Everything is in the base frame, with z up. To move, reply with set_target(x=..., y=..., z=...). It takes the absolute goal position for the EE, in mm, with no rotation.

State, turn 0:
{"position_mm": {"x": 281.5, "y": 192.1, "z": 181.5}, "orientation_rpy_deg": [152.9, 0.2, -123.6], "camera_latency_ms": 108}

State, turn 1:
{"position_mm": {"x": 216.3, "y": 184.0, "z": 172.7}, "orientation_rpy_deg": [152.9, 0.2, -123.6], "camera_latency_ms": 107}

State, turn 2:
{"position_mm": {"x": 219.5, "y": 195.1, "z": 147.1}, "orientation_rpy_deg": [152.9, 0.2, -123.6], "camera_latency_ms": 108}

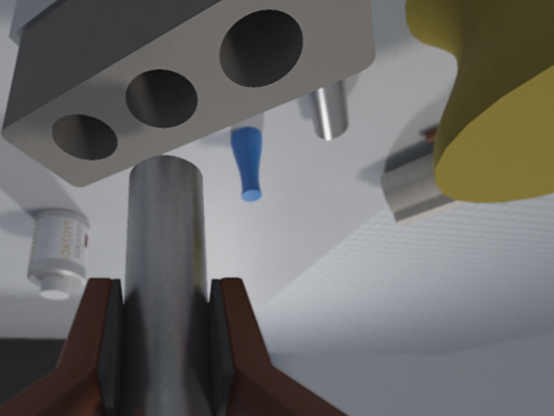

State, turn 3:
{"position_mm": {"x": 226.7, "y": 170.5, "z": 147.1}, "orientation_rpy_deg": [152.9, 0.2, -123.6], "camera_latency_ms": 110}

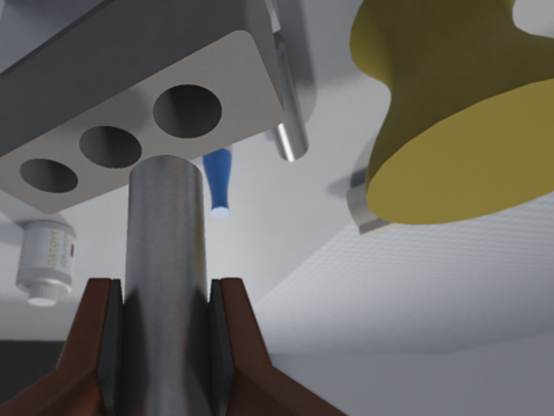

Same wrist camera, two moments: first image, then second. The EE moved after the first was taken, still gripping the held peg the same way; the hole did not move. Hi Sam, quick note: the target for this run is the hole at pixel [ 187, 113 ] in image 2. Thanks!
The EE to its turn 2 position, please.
set_target(x=219.5, y=195.1, z=147.1)
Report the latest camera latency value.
110 ms
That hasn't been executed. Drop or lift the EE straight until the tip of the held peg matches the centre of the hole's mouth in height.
set_target(x=226.7, y=170.5, z=126.3)
